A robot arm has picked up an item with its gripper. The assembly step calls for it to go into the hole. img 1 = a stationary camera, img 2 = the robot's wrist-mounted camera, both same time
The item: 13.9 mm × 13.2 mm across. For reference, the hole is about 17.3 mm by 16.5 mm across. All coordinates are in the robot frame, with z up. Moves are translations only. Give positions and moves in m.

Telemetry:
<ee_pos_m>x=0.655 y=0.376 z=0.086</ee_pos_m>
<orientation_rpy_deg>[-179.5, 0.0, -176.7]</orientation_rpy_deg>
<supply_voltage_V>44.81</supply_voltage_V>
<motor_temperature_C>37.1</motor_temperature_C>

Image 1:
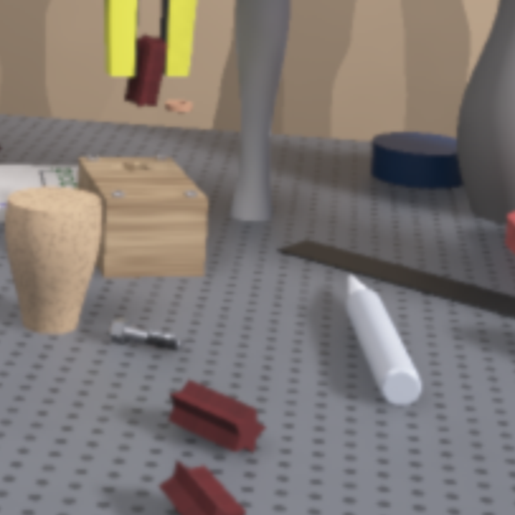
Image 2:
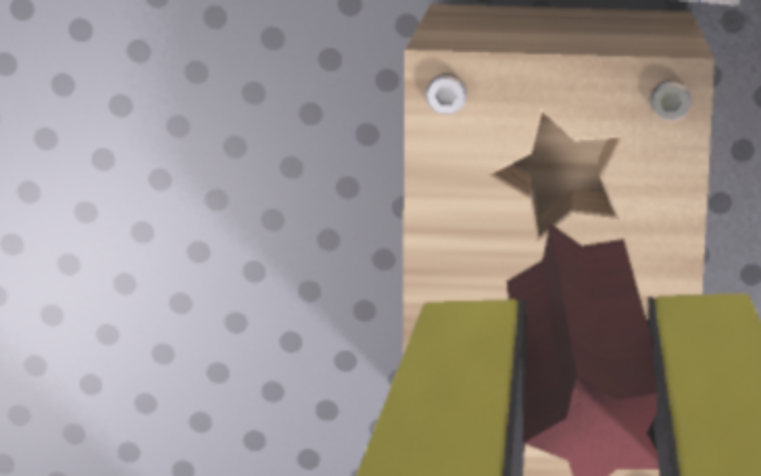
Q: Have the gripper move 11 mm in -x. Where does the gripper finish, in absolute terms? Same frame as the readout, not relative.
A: x=0.644 y=0.376 z=0.086
